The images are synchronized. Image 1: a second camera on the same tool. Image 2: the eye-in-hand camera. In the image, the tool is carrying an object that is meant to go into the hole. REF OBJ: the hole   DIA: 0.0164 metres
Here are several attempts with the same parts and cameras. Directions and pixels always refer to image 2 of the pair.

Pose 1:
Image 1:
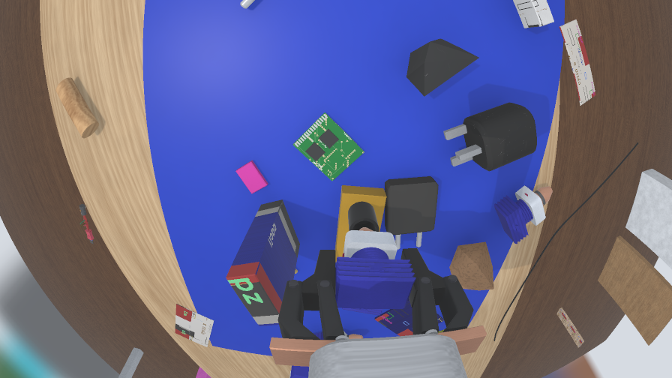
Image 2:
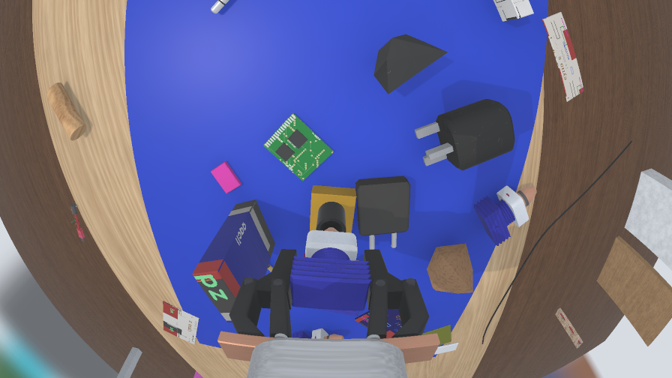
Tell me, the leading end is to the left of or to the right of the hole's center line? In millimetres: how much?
0.0 mm

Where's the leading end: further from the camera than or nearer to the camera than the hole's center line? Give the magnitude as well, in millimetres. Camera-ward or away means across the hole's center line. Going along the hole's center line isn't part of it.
0.0 mm

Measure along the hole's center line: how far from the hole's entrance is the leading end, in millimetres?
0.3 mm

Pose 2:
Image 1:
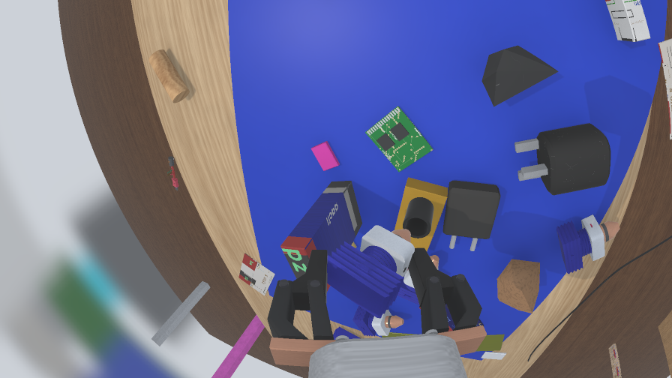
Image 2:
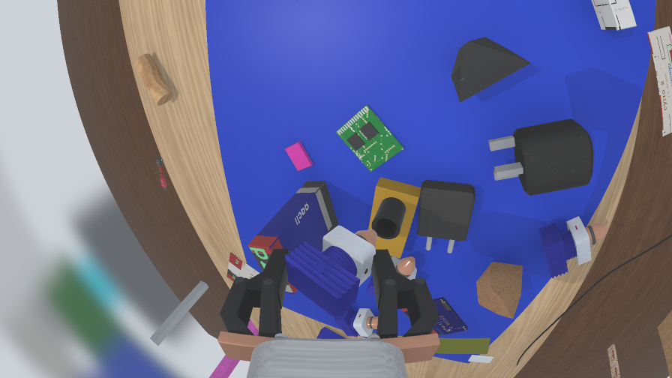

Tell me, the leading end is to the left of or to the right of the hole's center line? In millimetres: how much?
Left, 6.4 mm

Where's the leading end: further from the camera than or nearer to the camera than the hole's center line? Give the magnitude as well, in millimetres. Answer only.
Nearer, 1.9 mm

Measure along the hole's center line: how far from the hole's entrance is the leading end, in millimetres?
12.2 mm

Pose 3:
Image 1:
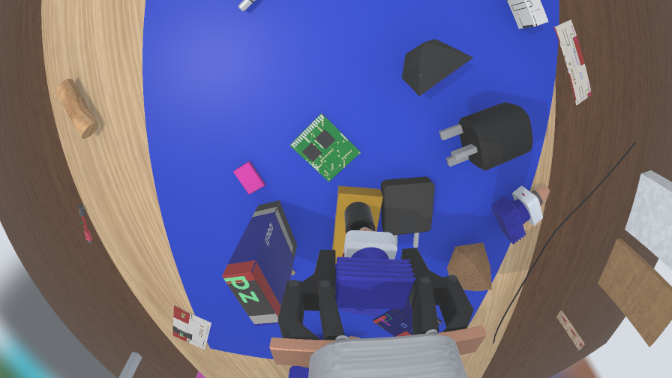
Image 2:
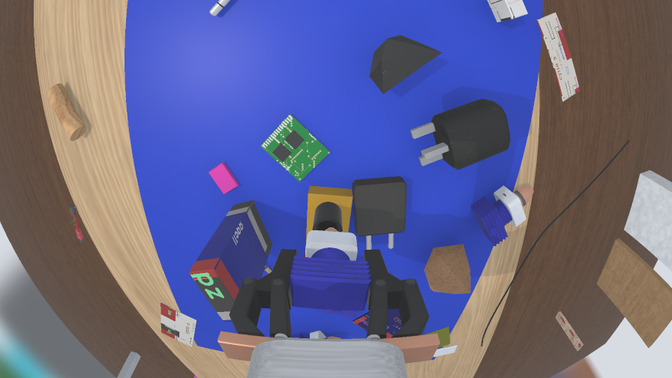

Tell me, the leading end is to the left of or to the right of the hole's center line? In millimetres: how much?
Right, 2.5 mm

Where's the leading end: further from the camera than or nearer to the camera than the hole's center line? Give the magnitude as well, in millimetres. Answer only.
Nearer, 0.2 mm

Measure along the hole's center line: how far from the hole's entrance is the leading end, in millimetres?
0.9 mm

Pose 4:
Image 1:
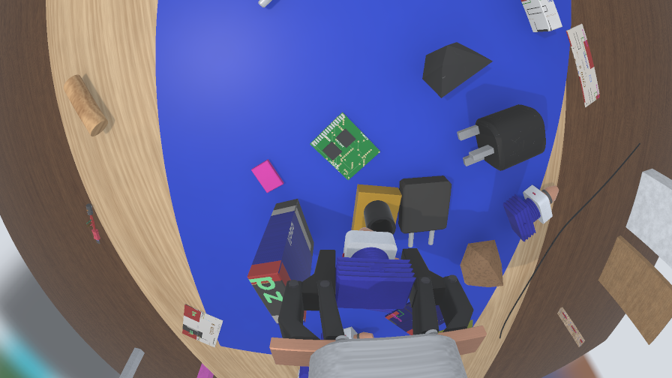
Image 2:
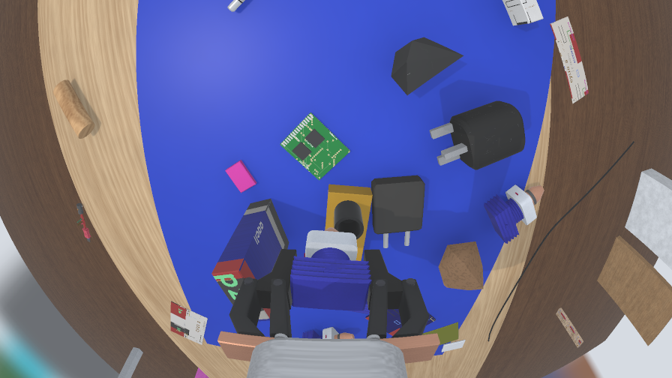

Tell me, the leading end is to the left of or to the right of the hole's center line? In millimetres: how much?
Left, 12.3 mm

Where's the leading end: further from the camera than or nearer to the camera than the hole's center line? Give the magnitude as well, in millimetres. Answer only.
Nearer, 0.6 mm

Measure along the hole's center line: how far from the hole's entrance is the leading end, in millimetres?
2.7 mm

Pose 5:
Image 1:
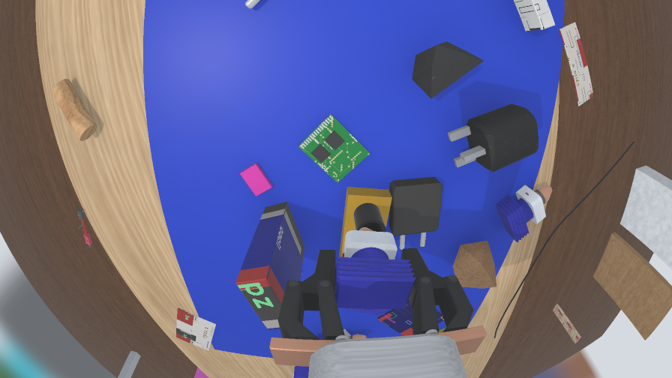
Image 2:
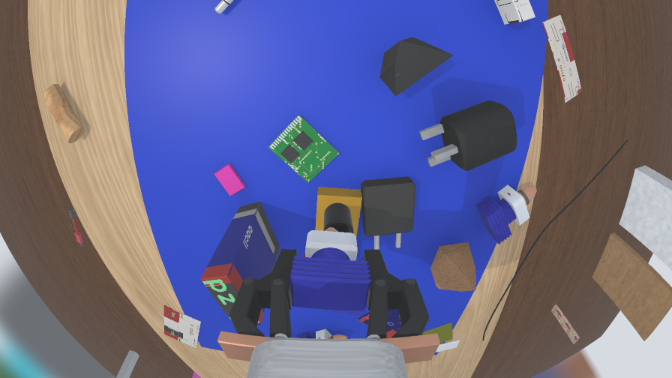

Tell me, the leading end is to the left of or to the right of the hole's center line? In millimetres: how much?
Left, 5.1 mm

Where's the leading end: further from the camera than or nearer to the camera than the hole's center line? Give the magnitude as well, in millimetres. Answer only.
Nearer, 1.4 mm

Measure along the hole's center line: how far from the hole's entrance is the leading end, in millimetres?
0.2 mm

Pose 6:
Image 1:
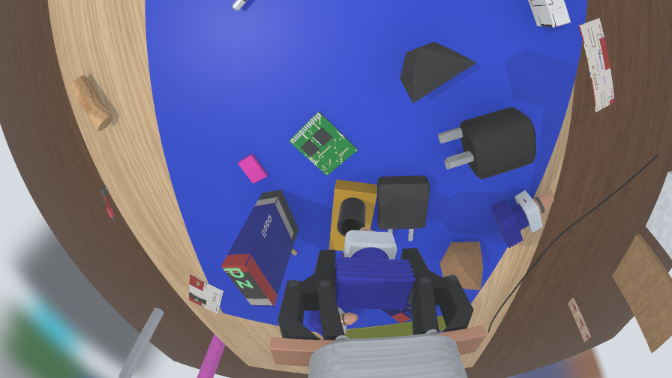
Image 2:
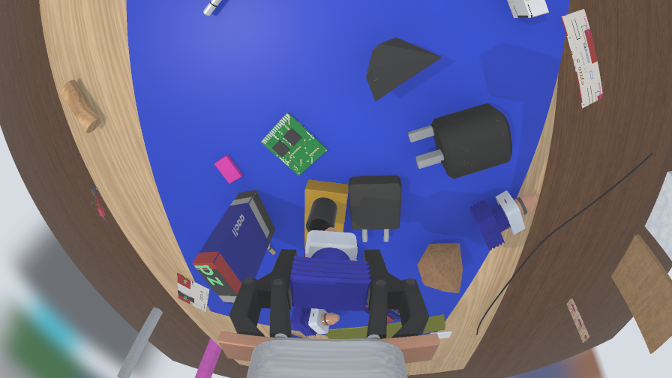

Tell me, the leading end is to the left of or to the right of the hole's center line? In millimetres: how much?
Right, 8.2 mm

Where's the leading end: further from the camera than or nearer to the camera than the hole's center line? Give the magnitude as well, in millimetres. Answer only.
Nearer, 7.4 mm

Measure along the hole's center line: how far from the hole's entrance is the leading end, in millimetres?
9.7 mm
